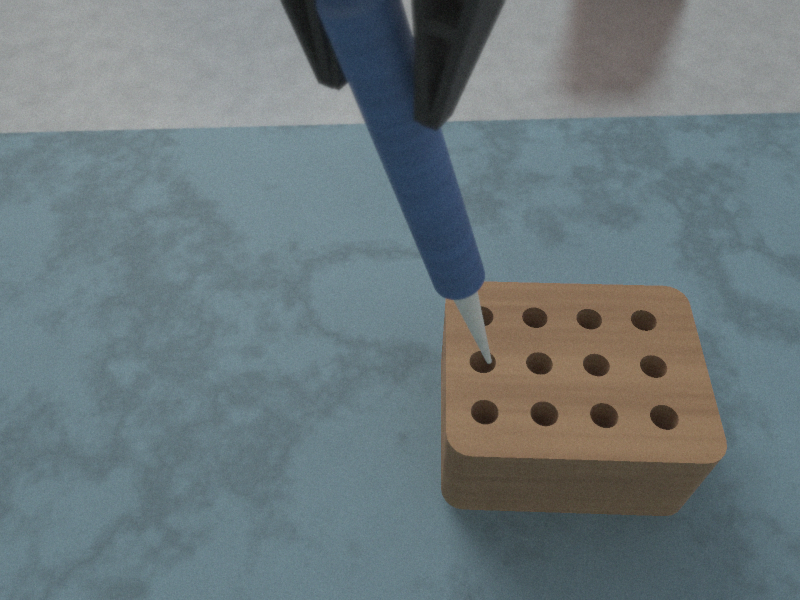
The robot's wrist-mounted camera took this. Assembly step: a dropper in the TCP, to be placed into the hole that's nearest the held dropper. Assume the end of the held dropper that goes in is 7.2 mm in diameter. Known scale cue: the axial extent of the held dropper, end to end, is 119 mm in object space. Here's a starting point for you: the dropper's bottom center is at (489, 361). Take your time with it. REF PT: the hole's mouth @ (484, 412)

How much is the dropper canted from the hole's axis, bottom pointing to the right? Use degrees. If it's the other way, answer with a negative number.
14
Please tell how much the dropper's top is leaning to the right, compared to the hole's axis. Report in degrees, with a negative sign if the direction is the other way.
-14
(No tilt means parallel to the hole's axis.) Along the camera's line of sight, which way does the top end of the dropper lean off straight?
Toward the camera
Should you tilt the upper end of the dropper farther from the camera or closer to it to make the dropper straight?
farther
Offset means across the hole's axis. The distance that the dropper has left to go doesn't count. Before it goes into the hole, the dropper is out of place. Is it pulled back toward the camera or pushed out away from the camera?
Pushed out
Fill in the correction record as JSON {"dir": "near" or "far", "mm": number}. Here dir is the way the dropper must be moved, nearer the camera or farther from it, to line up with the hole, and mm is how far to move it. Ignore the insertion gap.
{"dir": "near", "mm": 1.6}
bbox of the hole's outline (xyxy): [470, 399, 498, 424]
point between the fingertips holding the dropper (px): (383, 98)
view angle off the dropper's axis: 30°
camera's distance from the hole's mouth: 22.5 cm
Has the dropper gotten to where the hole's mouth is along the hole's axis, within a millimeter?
no
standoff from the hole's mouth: 26.4 mm
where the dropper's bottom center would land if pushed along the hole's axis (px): (481, 406)
